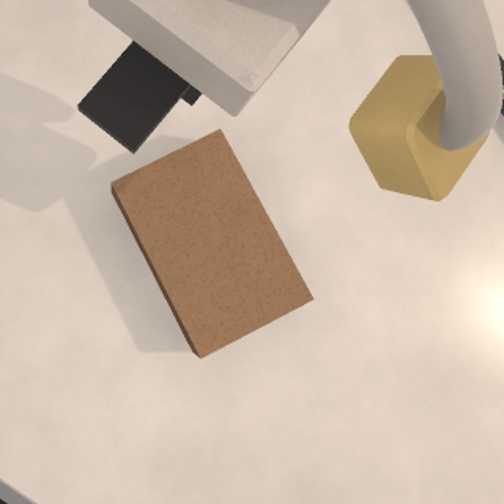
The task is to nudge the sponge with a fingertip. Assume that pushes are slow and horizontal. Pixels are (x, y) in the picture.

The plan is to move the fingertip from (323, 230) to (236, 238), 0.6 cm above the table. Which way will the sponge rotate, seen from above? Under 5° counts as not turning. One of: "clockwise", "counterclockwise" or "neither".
neither

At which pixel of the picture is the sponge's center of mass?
(206, 242)

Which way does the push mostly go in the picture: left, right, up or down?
left
